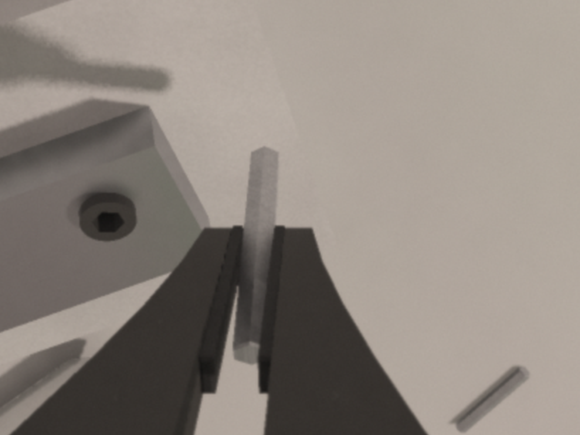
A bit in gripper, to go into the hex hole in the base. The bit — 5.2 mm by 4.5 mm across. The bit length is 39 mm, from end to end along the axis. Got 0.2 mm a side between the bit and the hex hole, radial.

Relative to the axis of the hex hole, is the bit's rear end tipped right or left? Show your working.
Tip at (265, 156)
30 mm back along its center line: (254, 300)
If it were straight, that would be at (307, 297)
The difference has a component of 52.5 px left
At about 7.28 px/mm, that's 52.5 / 7.28 = 7.2 mm
Its rear end leans asin(7.2 / 30) = 14° that way, so its tip points right
Final answer: Left
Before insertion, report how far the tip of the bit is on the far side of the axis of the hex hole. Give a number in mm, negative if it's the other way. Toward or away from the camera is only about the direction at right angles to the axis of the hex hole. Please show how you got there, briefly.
Tip at (265, 156), hex hole at (108, 222)
Gap along the axis ≈ 4.0 mm
Pushed straight in, it lands at (260, 141)
Its miss has a component of 54.8 px toward the camera
Scale that way ≈ 4.26 px/mm
Offset = 54.8 / 4.26 = 12.9 mm
Final answer: -12.9
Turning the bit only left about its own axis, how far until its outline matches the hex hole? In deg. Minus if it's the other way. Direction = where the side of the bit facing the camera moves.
14
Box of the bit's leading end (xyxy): [251, 145, 279, 167]
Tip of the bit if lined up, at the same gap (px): (109, 238)
